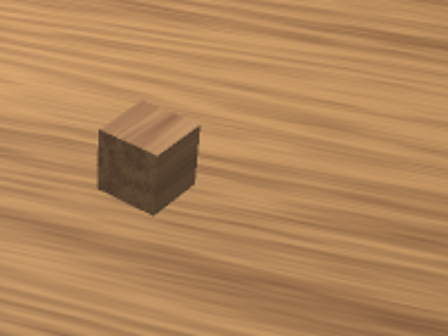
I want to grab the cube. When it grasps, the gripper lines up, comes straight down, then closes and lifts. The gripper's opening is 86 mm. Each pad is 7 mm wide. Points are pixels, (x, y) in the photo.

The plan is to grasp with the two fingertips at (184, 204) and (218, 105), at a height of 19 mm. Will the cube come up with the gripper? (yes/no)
no
